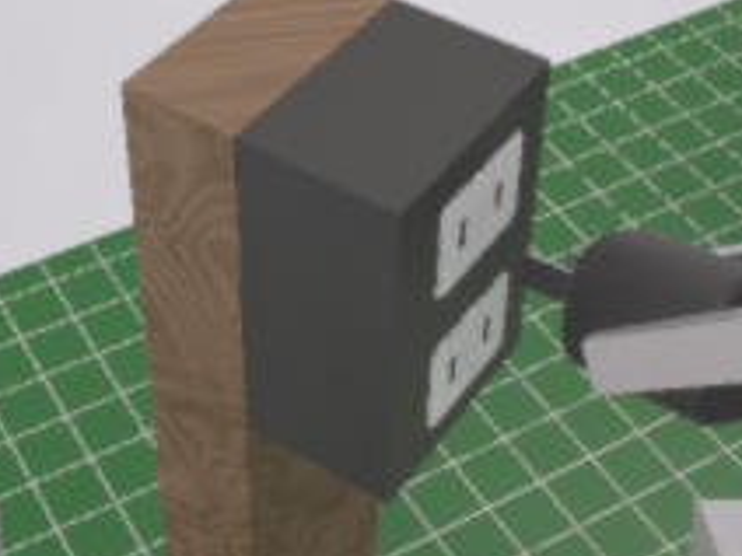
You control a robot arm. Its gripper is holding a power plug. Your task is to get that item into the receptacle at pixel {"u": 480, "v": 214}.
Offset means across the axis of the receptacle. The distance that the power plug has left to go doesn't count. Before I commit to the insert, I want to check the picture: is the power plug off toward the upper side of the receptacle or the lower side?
It's off toward the lower side in the picture.
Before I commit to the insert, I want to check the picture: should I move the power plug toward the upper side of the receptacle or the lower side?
Move it toward the upper side in the picture.
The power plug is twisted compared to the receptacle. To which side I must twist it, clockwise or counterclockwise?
Counterclockwise
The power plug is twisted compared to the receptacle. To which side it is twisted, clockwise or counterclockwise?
Clockwise
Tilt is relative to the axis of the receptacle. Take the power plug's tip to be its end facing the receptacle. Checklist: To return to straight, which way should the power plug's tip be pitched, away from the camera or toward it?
The tip should be pitched 21° toward the camera.
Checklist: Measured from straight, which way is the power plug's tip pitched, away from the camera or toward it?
The tip is pitched 21° away from the camera.
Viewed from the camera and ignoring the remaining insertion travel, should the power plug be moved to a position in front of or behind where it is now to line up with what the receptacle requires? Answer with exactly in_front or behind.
in_front
